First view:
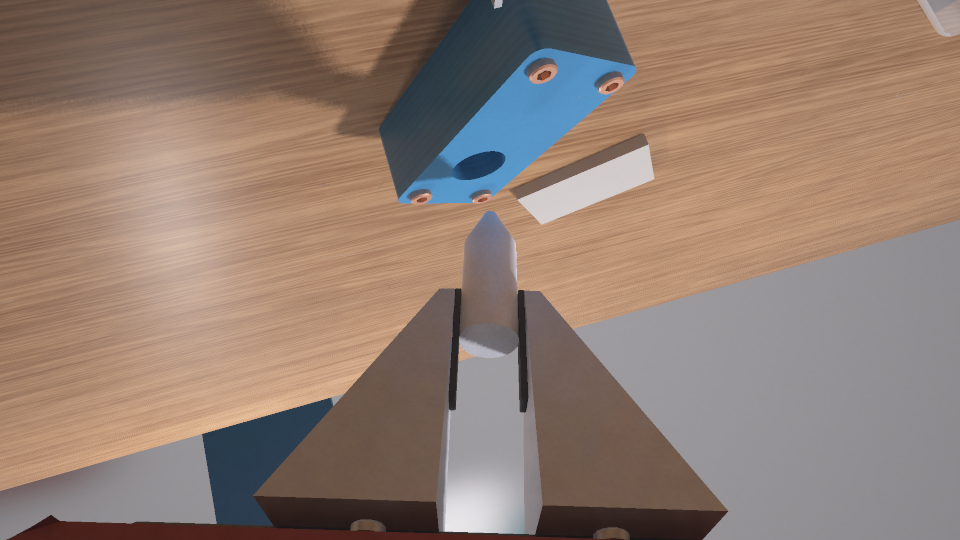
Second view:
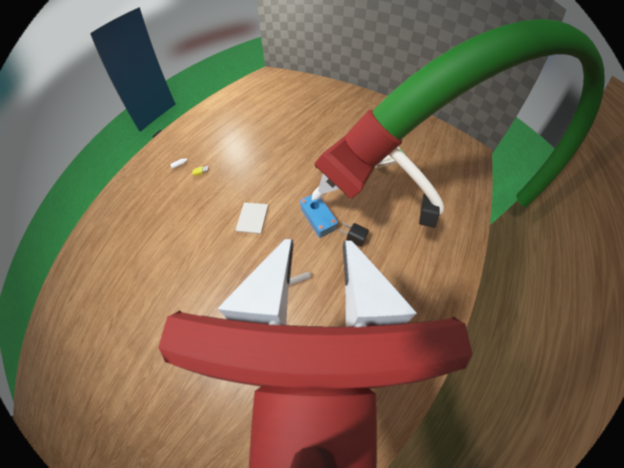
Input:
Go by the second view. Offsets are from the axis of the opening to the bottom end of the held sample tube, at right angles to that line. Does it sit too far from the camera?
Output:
Yes.

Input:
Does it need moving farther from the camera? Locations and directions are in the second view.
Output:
No.

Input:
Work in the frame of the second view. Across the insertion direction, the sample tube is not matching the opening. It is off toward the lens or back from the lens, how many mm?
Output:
Back from the lens, 2.4 mm.

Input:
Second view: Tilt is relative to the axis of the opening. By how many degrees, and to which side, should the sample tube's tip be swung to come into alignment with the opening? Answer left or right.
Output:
32 degrees, right

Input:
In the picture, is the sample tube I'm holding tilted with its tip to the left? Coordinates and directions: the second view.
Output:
Yes

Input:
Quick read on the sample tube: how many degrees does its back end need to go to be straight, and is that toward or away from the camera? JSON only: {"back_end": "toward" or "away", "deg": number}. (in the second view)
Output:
{"back_end": "toward", "deg": 3}

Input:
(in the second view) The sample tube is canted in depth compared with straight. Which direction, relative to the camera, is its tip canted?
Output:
Toward the camera

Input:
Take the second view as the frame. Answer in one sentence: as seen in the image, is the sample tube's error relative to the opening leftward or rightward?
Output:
Its error is leftward.
